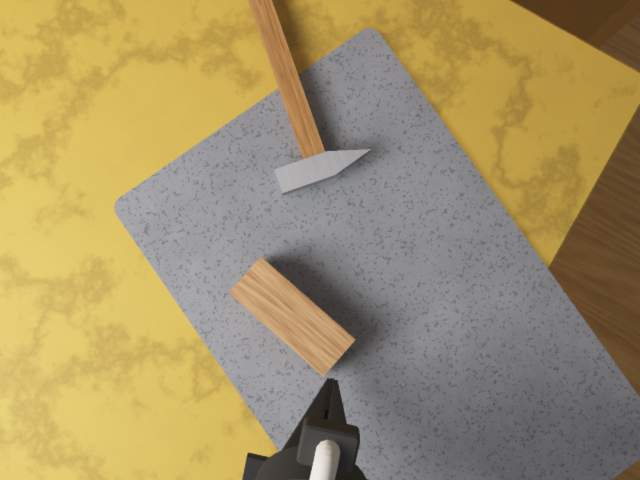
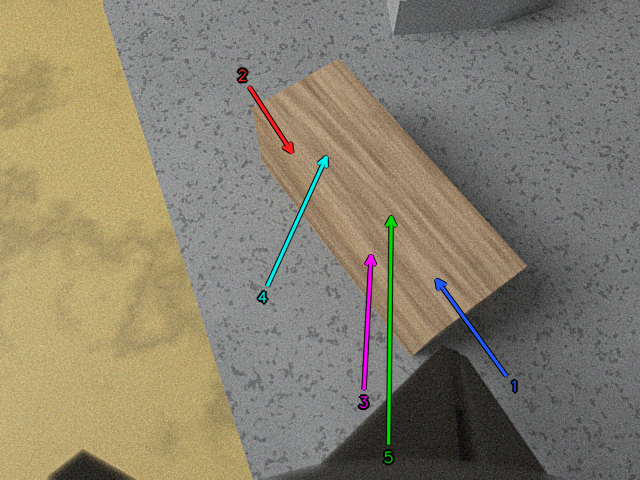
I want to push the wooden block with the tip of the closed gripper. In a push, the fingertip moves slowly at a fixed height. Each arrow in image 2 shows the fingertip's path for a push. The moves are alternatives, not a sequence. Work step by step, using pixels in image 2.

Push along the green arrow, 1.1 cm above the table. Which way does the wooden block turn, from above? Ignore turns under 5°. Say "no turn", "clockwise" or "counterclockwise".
Center of mass: (374, 206)
Path: (388, 443) to (391, 217)
Looking along the push, its line passes 0.7 cm right of the center of mass.
Pushing on the right turns it counterclockwise.
Answer: counterclockwise

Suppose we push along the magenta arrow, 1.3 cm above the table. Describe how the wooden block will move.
Center of mass: (374, 206)
Path: (364, 388) to (371, 256)
The line of the push goes through the center of mass.
The fingertip meets that side 50° from head-on, so it slides along it, and the force ends up right of the center of mass.
That turns it counterclockwise.
Answer: It slides, and turns counterclockwise by about 10° (seen from above).
